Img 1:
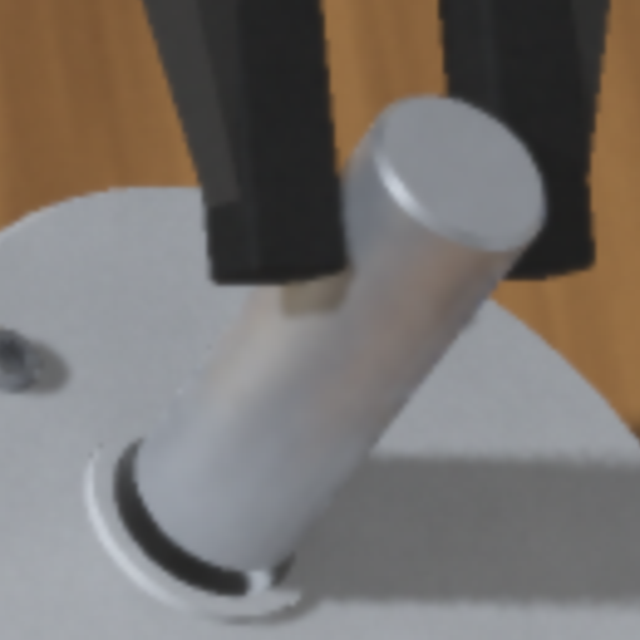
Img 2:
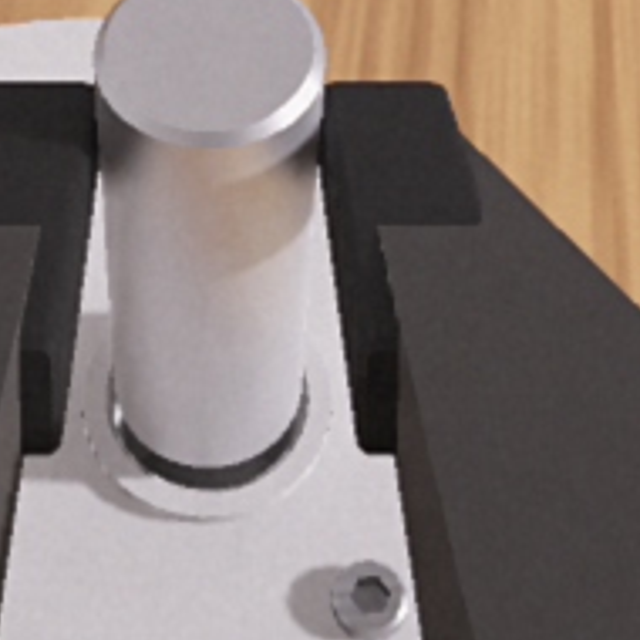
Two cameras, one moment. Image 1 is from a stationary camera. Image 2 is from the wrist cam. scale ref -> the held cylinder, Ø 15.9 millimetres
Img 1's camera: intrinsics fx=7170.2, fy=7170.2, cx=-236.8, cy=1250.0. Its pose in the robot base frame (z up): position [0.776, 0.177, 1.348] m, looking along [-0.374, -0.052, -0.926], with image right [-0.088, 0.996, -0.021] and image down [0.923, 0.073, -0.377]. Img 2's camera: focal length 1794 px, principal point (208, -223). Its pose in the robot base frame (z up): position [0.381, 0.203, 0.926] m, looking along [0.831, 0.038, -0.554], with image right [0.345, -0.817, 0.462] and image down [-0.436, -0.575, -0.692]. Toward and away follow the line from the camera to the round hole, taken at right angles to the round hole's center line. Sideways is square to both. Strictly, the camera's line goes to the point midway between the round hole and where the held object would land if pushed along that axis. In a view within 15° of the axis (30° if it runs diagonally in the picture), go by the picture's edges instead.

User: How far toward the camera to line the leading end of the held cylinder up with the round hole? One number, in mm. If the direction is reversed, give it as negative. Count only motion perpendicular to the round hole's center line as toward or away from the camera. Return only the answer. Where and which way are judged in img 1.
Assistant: -0.1

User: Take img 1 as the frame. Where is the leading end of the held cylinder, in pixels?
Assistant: (215, 501)

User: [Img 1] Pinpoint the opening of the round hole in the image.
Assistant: (204, 514)

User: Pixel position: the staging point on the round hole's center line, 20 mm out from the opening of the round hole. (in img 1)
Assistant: (312, 370)

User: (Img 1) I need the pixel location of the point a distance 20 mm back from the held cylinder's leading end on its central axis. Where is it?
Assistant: (322, 356)

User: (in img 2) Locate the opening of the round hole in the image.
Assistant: (207, 395)

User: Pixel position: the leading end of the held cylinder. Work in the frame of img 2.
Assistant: (208, 382)

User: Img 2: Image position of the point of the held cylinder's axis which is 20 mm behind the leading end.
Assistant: (208, 249)

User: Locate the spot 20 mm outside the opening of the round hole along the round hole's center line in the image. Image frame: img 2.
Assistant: (207, 265)

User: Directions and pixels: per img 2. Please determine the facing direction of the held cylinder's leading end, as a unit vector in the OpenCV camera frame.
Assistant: [0.00, 0.74, 0.67]

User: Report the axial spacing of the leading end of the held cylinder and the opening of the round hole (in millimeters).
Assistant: 2.0 mm

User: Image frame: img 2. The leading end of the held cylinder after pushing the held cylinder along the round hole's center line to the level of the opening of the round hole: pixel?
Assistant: (207, 394)

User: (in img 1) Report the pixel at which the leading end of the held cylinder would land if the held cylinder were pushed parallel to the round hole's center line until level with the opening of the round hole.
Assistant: (204, 515)
